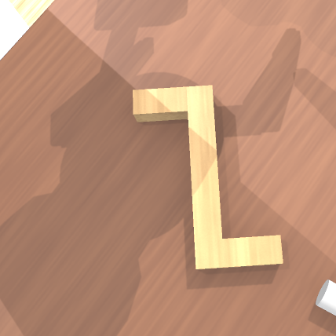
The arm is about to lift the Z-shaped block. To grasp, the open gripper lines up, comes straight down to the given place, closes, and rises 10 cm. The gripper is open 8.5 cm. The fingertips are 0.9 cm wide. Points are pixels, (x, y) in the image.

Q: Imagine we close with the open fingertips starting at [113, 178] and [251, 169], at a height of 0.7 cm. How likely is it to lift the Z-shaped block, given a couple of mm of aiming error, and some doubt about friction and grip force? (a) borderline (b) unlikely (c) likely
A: c
